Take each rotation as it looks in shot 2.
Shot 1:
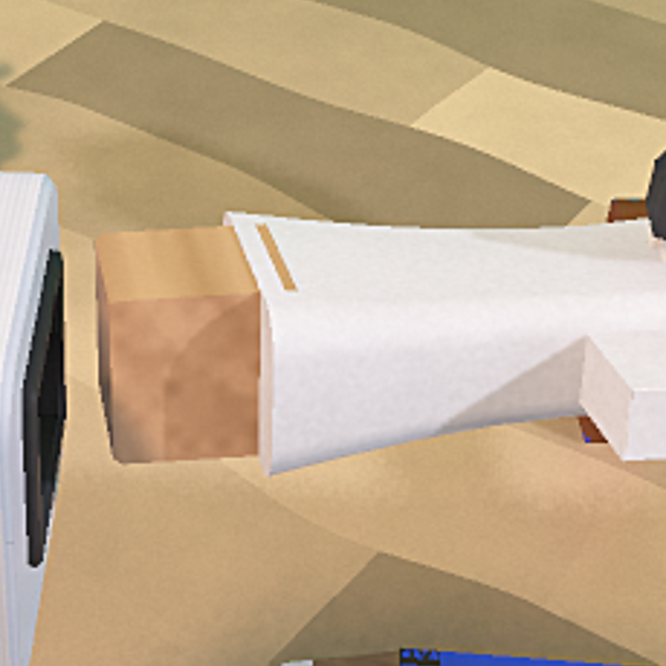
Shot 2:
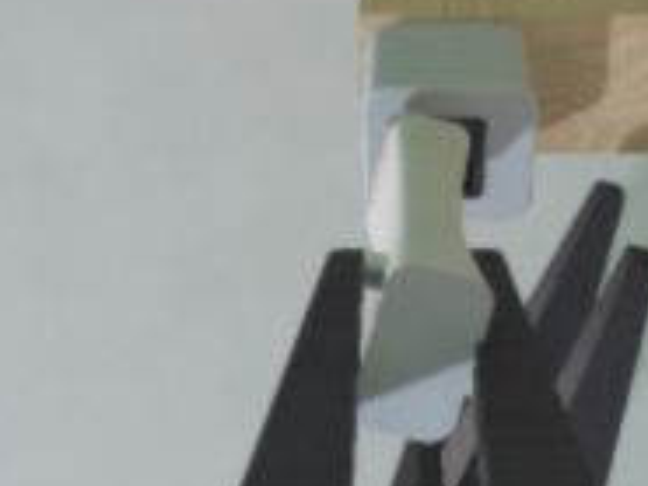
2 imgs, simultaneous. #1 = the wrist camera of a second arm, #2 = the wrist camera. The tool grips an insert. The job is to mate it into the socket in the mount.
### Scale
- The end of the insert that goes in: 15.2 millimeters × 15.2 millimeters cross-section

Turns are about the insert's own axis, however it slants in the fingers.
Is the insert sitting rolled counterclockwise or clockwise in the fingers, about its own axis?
clockwise
